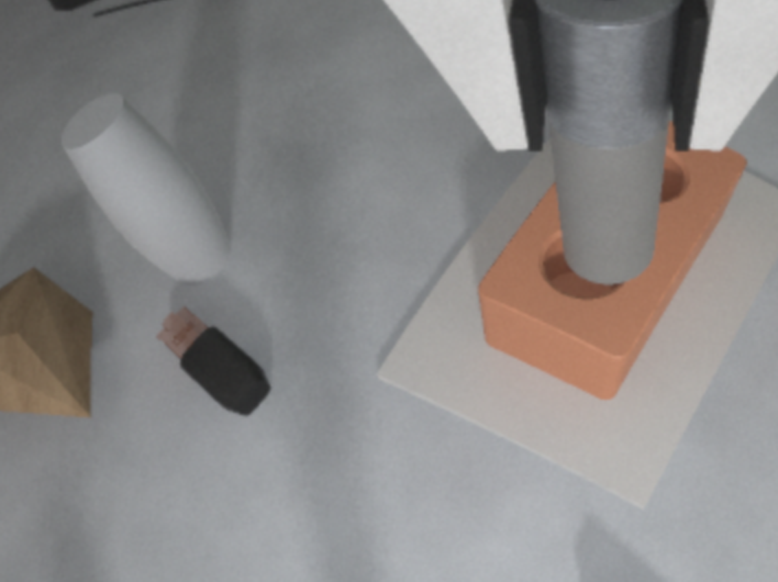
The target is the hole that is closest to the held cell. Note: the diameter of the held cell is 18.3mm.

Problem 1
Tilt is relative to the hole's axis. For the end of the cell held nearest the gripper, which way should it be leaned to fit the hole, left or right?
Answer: right

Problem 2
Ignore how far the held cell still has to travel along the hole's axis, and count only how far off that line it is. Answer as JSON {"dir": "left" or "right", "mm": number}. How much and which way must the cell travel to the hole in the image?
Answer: {"dir": "left", "mm": 5}

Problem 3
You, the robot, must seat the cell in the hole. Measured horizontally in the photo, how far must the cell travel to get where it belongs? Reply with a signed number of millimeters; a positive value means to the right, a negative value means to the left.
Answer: -5 mm

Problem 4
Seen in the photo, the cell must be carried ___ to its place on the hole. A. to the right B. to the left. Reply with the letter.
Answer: B

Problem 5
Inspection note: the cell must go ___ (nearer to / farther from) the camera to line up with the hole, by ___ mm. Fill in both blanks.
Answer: Farther from, 8 mm

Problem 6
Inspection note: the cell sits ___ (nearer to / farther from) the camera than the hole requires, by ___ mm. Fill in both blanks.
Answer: Nearer to, 8 mm
